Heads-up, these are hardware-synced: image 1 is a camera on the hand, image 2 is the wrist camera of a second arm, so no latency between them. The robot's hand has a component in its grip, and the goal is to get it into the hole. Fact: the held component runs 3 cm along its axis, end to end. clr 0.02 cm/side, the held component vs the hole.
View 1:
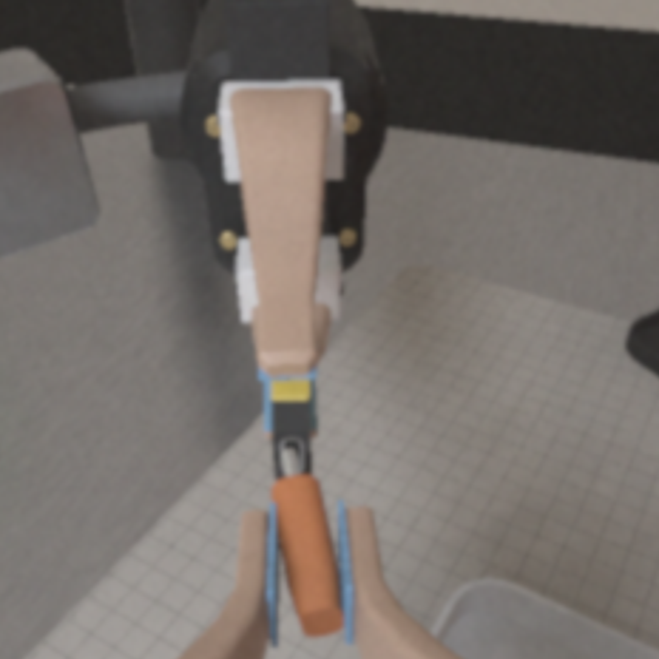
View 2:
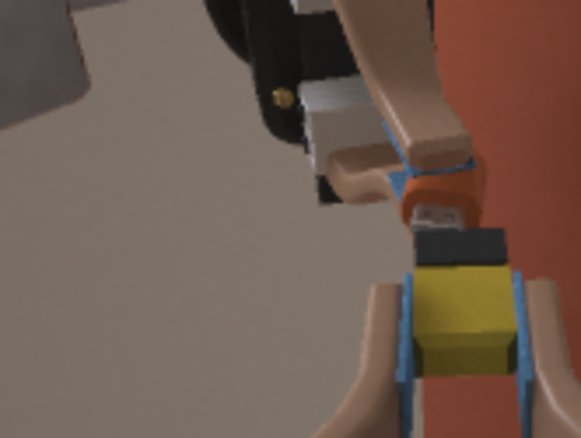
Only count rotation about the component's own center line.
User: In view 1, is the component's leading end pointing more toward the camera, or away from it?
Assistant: away
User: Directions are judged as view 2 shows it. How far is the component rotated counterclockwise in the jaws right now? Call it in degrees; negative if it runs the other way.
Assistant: -6
